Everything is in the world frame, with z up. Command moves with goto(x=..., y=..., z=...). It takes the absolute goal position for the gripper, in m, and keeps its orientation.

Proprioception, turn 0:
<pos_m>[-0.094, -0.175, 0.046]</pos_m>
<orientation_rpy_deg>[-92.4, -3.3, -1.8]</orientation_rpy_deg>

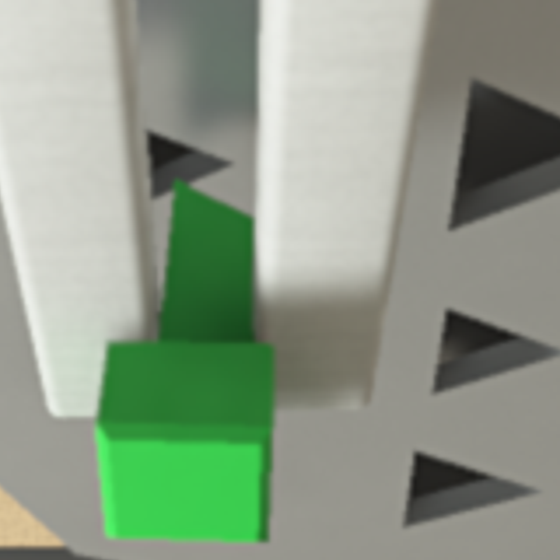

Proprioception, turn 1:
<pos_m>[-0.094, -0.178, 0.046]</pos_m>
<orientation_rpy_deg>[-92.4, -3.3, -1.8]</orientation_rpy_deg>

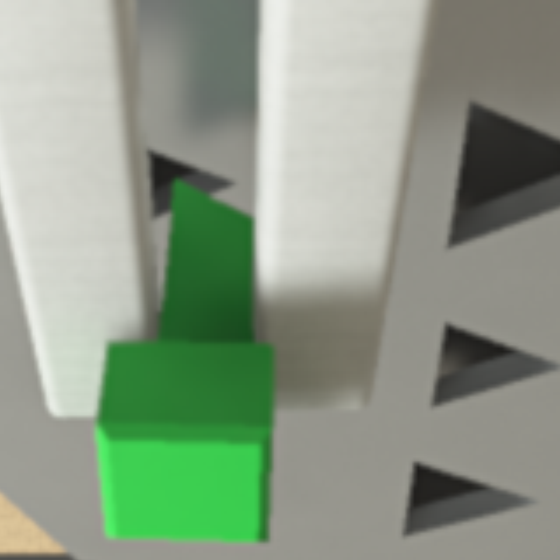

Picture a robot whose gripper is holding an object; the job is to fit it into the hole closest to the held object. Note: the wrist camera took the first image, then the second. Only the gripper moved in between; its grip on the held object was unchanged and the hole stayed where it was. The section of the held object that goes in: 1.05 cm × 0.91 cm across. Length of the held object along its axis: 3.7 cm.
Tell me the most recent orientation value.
[-92.4, -3.3, -1.8]

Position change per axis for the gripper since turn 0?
[0.000, -0.003, 0.000]
